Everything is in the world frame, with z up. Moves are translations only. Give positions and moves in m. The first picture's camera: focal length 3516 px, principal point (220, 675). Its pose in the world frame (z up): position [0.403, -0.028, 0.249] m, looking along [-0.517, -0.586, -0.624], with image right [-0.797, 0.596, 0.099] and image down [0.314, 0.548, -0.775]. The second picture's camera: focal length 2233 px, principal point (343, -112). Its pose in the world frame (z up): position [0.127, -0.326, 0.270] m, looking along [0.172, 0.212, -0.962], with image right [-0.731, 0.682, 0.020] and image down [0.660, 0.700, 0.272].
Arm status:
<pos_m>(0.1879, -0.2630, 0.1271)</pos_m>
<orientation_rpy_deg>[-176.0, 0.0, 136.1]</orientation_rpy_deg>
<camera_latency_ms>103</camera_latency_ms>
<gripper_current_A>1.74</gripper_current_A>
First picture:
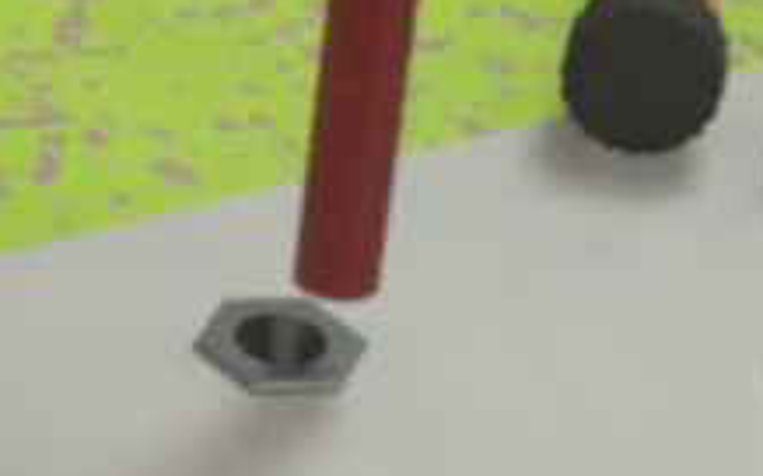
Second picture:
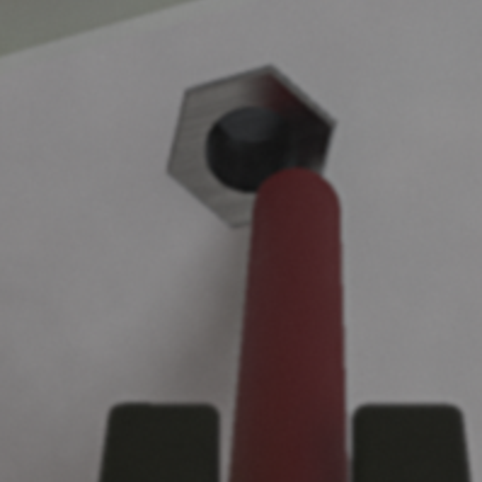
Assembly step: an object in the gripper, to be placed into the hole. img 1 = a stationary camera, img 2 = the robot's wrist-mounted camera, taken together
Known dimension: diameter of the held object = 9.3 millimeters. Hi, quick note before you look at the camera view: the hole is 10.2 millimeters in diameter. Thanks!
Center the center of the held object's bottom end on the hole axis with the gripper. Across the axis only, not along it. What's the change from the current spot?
(0.0017, -0.0054, 0.0000)
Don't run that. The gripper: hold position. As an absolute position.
(0.1879, -0.2630, 0.1271)
